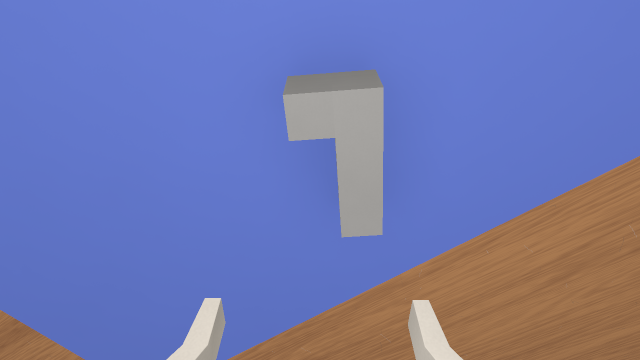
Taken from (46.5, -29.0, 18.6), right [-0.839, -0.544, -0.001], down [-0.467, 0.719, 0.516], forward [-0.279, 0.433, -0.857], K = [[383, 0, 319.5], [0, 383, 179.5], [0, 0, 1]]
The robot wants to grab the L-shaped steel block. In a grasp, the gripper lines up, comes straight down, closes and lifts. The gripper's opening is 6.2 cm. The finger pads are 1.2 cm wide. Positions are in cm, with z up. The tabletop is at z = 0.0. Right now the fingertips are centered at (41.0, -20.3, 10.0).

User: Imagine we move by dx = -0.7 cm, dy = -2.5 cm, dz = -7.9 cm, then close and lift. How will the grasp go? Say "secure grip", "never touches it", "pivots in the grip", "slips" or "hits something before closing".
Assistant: secure grip
